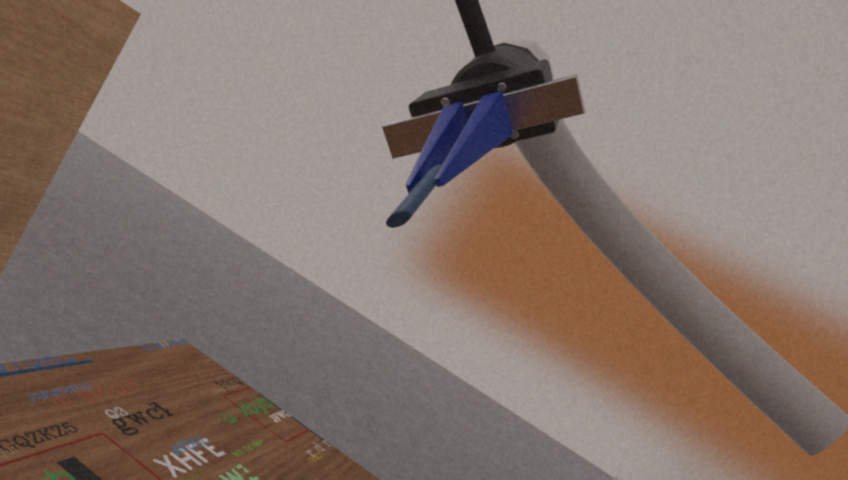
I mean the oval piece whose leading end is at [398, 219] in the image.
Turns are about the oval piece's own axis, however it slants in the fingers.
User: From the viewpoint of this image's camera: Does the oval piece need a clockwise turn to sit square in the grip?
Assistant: Yes
